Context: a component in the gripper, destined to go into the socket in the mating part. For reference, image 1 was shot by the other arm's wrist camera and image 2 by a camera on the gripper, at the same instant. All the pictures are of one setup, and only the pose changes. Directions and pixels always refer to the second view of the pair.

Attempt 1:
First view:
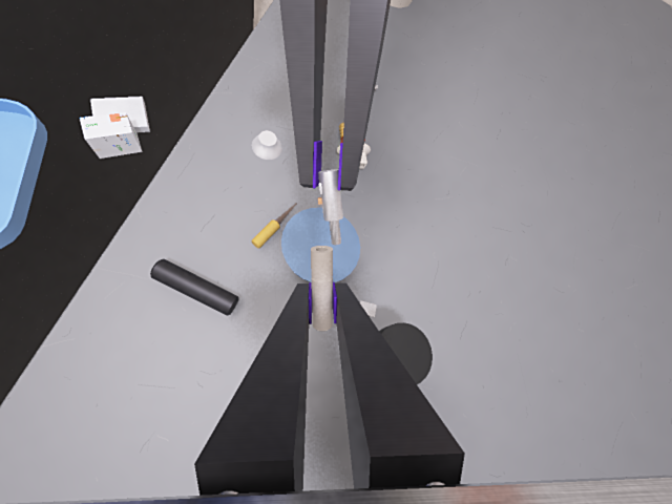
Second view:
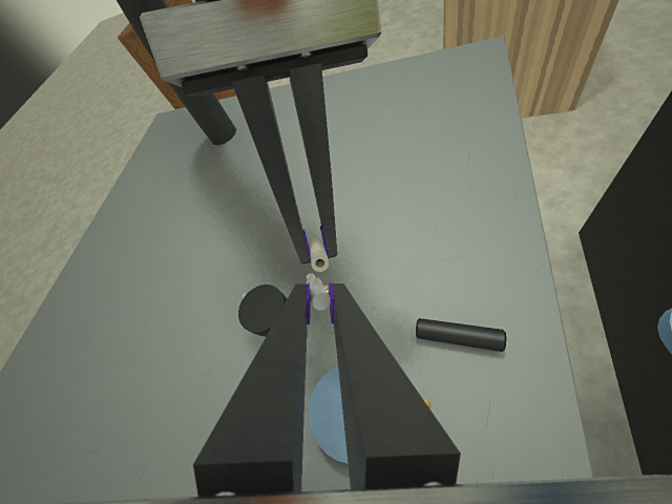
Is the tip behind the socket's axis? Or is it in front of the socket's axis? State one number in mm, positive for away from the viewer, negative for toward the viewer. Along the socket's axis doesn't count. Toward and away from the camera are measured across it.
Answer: 8
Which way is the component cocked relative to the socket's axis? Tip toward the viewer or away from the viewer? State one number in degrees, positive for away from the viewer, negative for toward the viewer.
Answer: -1.6

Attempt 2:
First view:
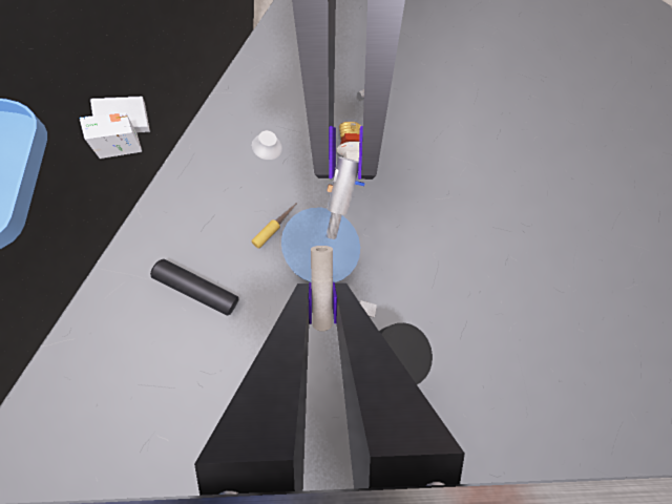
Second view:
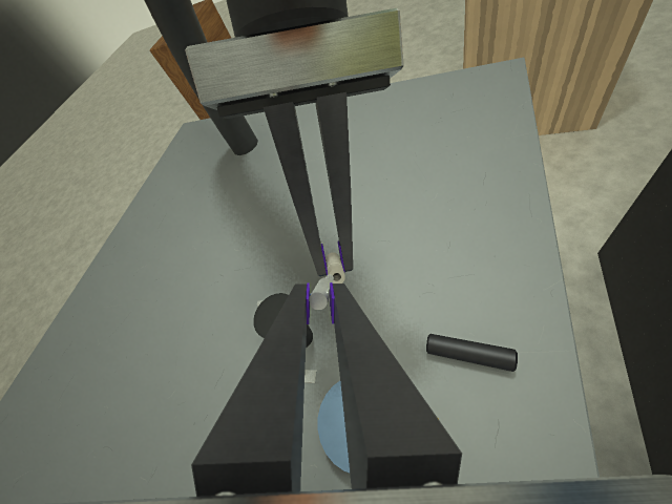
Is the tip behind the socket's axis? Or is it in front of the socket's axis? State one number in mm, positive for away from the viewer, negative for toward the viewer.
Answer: -3

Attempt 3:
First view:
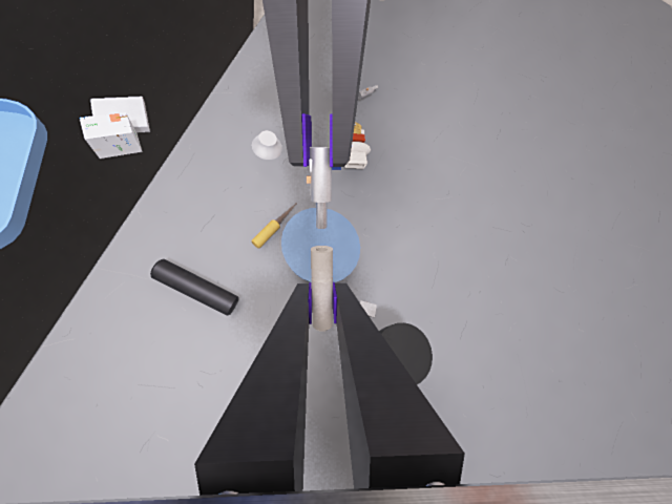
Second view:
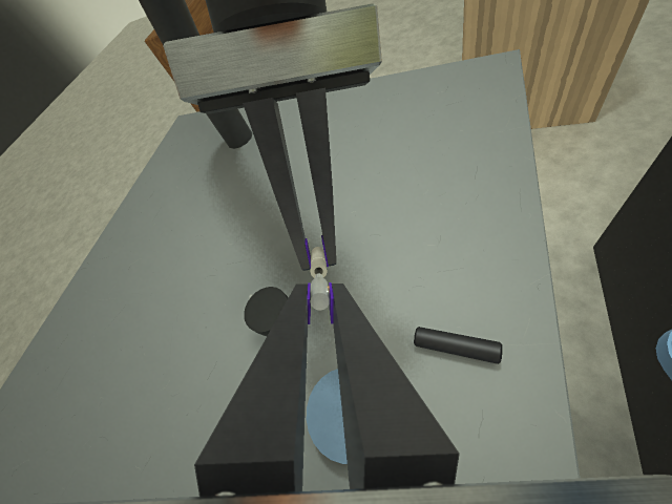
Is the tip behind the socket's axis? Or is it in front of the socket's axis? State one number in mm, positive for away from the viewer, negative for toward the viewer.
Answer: 0
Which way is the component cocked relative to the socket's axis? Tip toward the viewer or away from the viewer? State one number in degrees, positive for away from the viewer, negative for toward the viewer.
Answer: 0.0

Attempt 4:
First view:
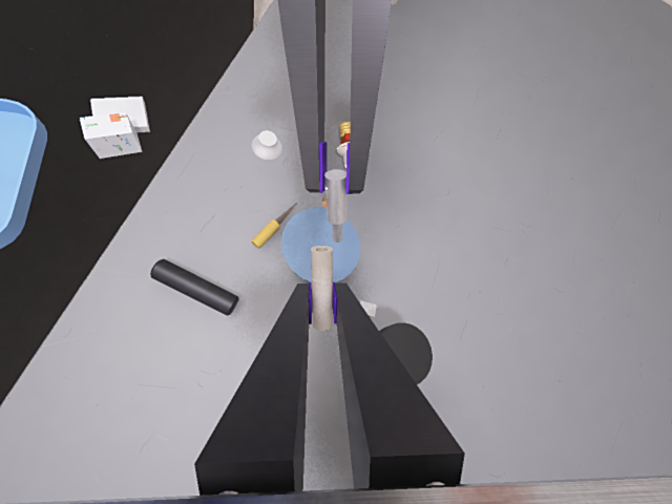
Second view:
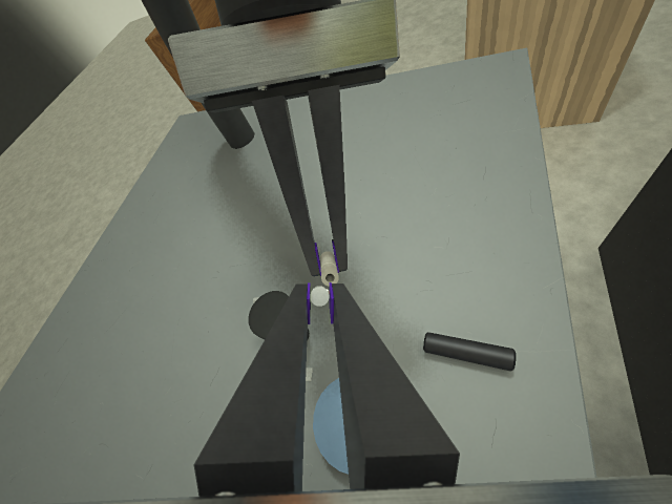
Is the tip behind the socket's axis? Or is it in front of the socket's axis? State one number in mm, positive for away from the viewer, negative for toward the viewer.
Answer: 9
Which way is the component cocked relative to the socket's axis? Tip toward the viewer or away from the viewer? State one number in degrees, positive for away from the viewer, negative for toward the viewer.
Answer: 20.3

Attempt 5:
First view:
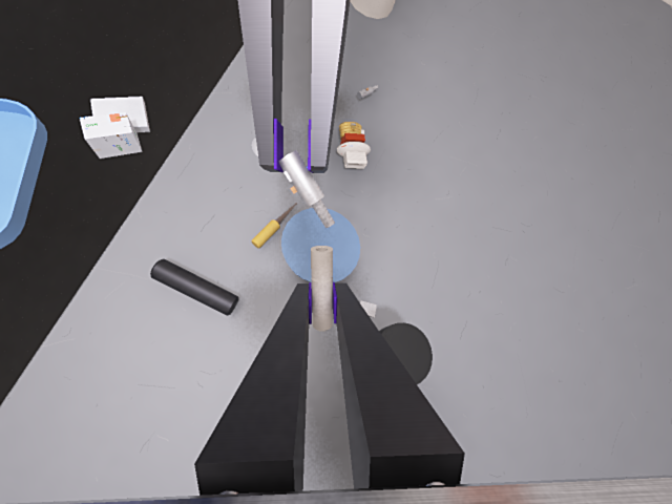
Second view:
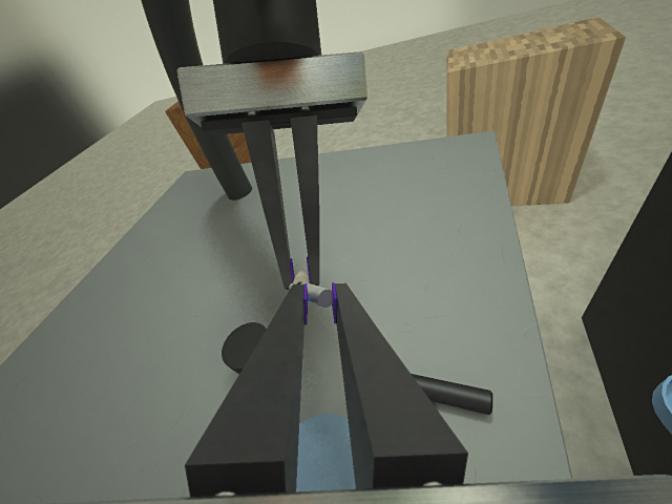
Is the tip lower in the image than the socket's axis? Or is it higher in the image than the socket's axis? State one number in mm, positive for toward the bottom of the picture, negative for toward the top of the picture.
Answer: -2
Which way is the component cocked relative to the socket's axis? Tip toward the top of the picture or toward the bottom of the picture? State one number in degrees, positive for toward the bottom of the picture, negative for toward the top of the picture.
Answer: -1.1
